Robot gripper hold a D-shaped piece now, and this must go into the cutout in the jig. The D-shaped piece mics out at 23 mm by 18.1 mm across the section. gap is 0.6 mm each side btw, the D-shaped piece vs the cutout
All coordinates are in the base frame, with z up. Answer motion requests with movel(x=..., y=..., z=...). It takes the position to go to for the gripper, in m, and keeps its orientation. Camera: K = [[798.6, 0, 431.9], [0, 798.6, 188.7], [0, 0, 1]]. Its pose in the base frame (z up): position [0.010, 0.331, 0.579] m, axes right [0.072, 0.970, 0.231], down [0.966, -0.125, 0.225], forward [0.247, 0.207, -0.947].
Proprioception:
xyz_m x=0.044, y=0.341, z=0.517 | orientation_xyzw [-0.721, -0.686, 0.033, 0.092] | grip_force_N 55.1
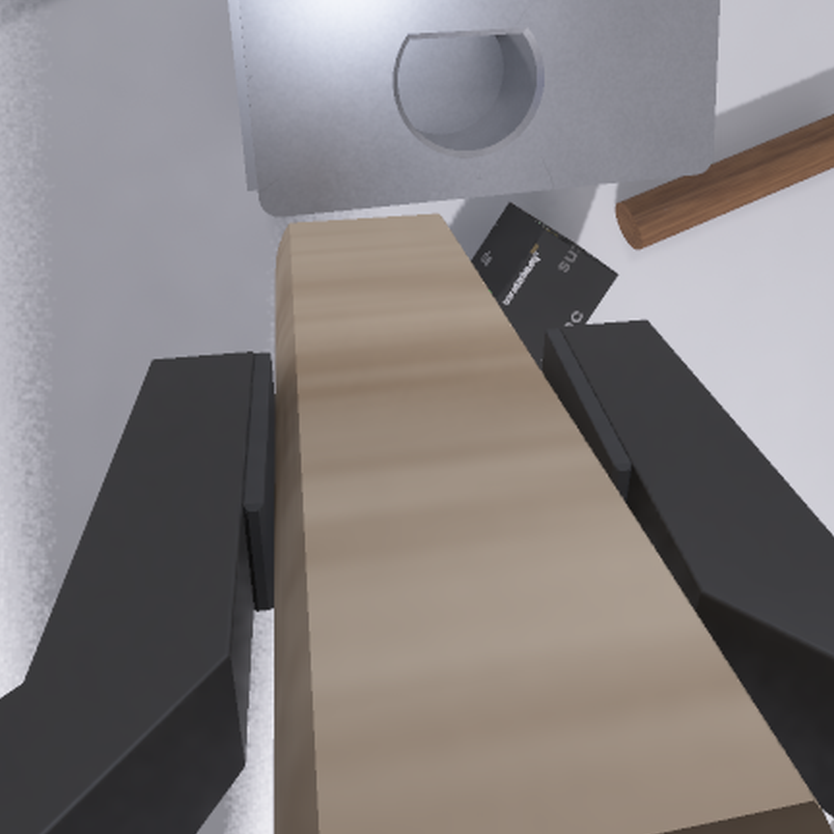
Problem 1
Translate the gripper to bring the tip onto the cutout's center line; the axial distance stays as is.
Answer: movel(x=0.026, y=0.365, z=0.517)
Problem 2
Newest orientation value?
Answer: [-0.721, -0.686, 0.033, 0.092]
